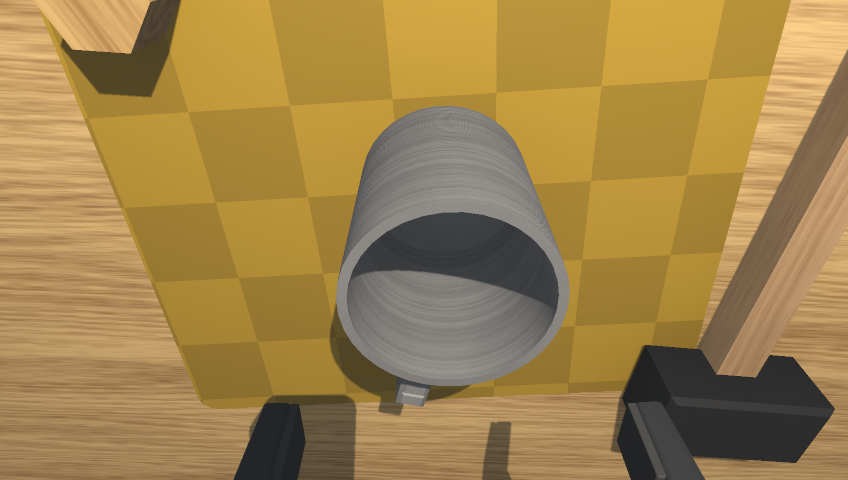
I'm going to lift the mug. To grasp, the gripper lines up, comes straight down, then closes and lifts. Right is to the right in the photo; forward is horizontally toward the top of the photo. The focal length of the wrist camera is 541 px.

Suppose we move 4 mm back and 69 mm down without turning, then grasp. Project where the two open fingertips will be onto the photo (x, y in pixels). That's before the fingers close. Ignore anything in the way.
(338, 280) and (561, 279)

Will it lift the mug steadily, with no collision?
Yes.

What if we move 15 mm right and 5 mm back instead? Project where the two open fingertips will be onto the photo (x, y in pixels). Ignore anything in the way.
(360, 434) and (672, 433)

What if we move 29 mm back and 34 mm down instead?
(331, 397) and (574, 397)

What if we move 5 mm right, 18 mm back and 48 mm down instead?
(348, 345) and (583, 344)

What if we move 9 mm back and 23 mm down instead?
(320, 381) and (592, 380)

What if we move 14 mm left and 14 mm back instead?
(256, 455) and (559, 454)

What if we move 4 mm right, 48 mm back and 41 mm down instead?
(349, 420) and (574, 419)

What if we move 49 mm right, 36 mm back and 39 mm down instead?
(472, 402) and (705, 402)
